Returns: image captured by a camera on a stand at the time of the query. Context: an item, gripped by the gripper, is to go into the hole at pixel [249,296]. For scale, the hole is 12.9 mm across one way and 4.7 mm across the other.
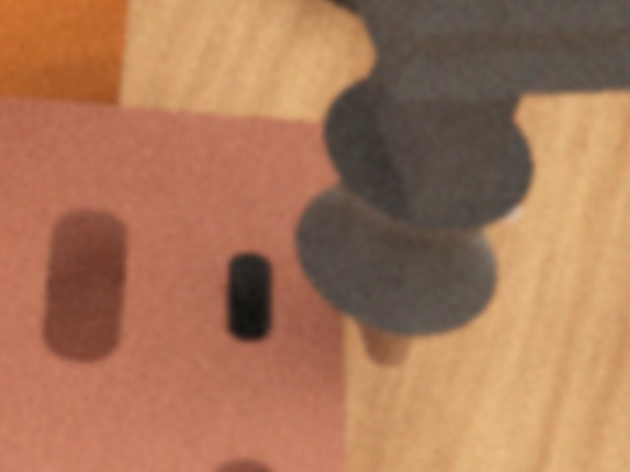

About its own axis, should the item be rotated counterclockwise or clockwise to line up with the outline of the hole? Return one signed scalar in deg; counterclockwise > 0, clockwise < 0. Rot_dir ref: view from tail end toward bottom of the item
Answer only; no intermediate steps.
-13.9
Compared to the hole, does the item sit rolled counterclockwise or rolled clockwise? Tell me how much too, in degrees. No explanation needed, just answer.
13.9 deg counterclockwise
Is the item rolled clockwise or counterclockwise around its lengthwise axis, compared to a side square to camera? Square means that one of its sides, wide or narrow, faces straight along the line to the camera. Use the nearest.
counterclockwise
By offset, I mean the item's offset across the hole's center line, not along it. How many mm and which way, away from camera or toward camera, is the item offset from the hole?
2 mm toward the camera.
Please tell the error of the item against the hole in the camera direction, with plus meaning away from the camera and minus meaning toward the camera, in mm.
-2 mm
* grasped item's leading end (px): (376, 322)
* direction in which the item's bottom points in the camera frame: [-0.07, 0.66, 0.75]
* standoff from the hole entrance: 1 mm
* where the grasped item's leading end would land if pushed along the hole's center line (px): (374, 332)
